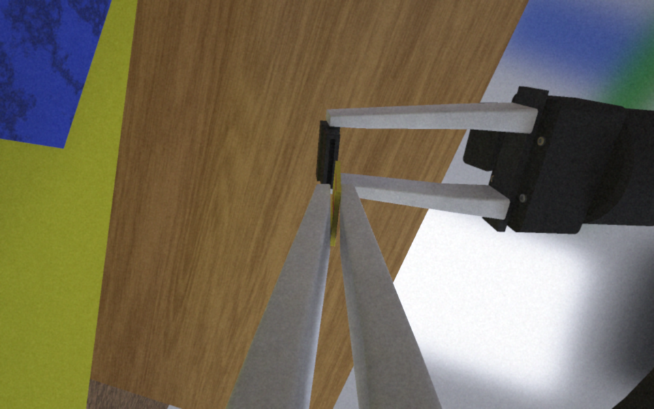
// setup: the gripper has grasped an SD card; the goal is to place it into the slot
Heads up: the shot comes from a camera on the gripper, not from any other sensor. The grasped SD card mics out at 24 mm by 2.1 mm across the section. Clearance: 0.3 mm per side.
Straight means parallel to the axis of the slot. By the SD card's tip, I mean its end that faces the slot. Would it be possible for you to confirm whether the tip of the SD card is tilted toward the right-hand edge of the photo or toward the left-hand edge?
It is tilted toward the right-hand edge.
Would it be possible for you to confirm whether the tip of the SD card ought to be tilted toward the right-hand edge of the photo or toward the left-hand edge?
It ought to be tilted toward the left-hand edge.
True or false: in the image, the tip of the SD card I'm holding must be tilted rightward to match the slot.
False
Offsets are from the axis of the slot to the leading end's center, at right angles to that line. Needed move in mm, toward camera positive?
3.3 mm
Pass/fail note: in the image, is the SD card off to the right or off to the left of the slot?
Off to the left
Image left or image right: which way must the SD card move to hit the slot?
Image right
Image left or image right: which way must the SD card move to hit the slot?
Image right
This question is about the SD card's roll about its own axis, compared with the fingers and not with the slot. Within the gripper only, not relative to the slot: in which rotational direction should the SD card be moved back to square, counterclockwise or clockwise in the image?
Counterclockwise
